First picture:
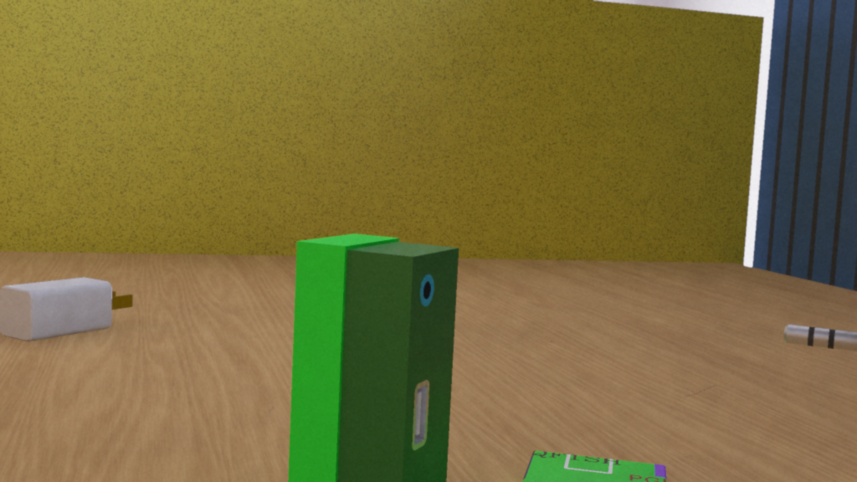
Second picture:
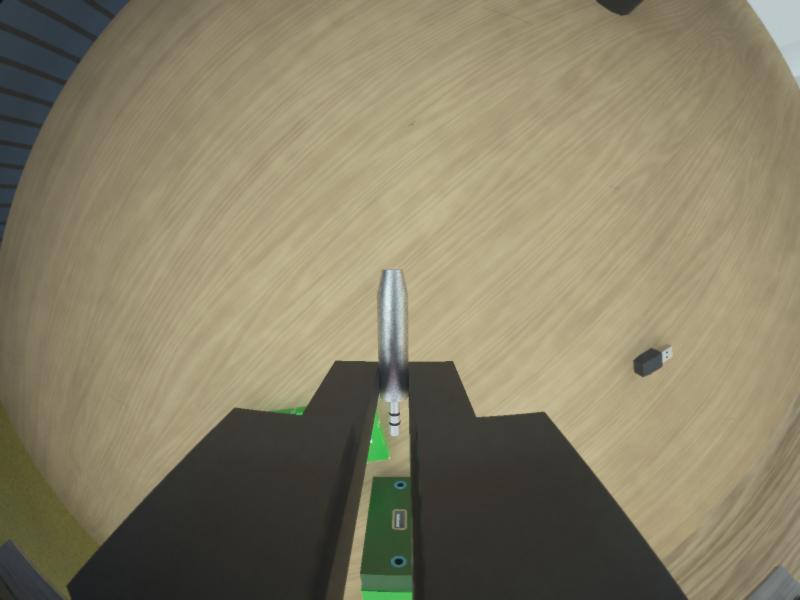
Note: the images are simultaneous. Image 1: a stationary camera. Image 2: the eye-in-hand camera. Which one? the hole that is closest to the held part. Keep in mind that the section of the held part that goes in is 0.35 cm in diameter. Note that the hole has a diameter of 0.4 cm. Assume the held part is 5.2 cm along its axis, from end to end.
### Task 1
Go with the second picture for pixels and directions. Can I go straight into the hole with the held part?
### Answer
Yes. It's lined up and straight, so push it straight in.
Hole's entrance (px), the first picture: (426, 290)
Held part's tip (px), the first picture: (784, 333)
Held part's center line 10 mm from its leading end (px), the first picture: (842, 340)
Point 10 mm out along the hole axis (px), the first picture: (469, 295)
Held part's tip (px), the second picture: (394, 434)
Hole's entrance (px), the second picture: (398, 561)
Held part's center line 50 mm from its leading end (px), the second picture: (392, 275)
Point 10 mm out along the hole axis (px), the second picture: (398, 550)
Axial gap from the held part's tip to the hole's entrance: 73.9 mm
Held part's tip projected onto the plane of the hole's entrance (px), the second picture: (398, 561)
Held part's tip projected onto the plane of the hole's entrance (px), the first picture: (427, 290)
